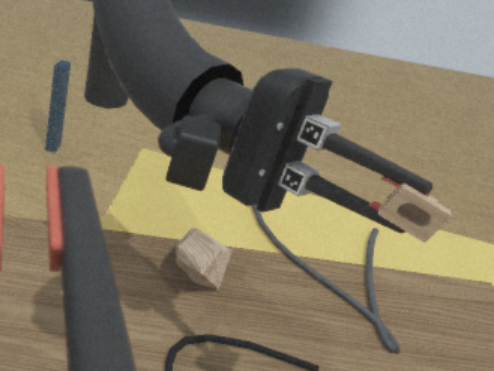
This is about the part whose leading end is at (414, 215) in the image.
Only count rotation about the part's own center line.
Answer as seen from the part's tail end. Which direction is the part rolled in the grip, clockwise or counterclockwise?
counterclockwise
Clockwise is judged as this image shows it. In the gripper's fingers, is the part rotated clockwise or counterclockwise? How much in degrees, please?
clockwise, 14°
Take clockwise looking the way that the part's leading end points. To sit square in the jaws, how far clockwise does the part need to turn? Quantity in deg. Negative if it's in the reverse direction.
14
